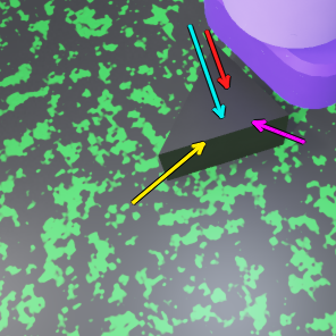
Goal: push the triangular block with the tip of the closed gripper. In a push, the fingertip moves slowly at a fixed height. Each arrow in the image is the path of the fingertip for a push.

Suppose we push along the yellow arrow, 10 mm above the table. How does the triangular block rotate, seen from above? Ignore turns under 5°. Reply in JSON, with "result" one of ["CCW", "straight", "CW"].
{"result": "straight"}
